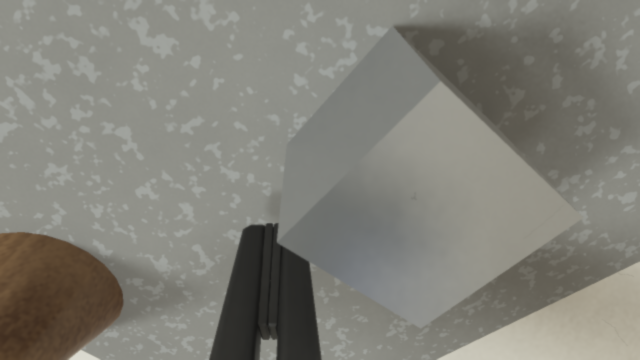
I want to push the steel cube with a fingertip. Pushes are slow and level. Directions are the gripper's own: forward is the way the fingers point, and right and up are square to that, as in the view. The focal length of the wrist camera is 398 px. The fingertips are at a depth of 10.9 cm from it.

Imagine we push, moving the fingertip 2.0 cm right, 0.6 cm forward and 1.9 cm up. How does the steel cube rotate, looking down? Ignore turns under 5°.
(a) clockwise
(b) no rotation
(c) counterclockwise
a
